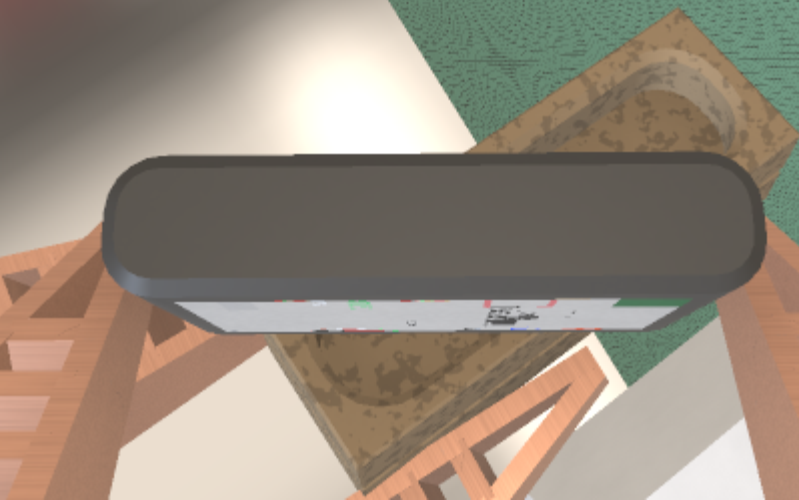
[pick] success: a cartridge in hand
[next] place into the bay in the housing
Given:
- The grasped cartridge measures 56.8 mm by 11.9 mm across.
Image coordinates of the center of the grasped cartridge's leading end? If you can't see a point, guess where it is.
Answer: x=433, y=278

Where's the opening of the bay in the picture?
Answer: x=534, y=213

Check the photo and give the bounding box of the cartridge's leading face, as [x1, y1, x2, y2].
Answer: [197, 235, 672, 322]

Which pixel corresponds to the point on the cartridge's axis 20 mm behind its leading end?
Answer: x=433, y=254

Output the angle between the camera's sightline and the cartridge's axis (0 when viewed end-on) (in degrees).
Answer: 7 degrees

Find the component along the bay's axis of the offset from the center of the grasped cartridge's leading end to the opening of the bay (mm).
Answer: 7 mm

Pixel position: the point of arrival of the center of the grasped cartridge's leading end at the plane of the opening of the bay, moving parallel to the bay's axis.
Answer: x=434, y=297

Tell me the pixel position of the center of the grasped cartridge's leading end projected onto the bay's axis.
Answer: x=538, y=192

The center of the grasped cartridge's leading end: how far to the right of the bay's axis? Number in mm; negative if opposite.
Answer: -11

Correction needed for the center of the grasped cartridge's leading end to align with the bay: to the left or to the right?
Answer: Right

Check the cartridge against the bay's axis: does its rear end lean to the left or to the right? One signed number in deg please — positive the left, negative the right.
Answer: -1

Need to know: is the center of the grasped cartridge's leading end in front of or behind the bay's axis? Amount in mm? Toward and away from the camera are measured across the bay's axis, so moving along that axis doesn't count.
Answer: In front, 11 mm

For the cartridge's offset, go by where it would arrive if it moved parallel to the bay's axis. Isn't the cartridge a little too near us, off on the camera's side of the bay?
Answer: Yes

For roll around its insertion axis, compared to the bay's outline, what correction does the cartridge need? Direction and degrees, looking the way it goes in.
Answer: Counterclockwise 35°

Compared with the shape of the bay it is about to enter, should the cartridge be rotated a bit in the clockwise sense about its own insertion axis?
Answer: No

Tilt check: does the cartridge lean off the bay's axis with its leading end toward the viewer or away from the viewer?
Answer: Away

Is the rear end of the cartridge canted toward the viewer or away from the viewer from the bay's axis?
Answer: Toward

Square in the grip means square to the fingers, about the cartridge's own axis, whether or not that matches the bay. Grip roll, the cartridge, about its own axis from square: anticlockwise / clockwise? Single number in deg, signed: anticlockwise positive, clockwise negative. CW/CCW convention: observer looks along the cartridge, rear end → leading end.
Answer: 0
